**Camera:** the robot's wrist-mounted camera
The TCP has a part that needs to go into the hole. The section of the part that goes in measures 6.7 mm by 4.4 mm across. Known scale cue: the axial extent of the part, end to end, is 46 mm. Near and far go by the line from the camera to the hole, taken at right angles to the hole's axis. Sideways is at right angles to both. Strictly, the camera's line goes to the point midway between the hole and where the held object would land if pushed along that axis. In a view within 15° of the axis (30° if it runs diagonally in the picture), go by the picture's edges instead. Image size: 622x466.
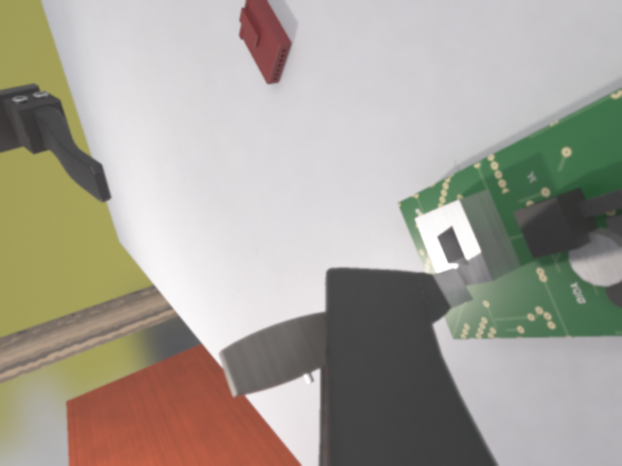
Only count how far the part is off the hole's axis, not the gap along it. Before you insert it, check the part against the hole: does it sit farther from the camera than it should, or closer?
Farther

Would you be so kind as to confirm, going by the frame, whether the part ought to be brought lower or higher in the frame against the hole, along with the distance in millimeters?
Higher, 7 mm

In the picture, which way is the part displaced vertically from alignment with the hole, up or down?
Down

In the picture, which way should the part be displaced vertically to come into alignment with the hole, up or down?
Up

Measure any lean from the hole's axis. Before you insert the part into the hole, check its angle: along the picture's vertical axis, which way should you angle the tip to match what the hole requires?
Up

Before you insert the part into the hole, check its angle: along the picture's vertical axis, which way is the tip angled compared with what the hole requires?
Down

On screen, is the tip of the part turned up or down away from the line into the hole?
down

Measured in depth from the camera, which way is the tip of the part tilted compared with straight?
Away from the camera

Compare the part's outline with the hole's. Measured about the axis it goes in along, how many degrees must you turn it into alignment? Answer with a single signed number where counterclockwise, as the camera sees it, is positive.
-16 degrees

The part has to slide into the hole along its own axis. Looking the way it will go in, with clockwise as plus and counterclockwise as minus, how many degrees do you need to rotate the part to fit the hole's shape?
+16°

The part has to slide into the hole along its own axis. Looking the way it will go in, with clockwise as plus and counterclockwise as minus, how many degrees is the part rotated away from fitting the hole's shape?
-16°
